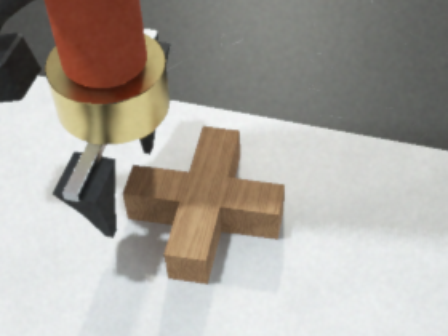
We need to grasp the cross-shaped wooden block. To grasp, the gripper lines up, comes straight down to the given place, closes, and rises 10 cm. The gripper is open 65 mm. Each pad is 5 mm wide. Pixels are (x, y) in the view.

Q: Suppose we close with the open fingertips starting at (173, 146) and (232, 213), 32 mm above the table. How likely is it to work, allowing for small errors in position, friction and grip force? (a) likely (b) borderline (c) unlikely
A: c
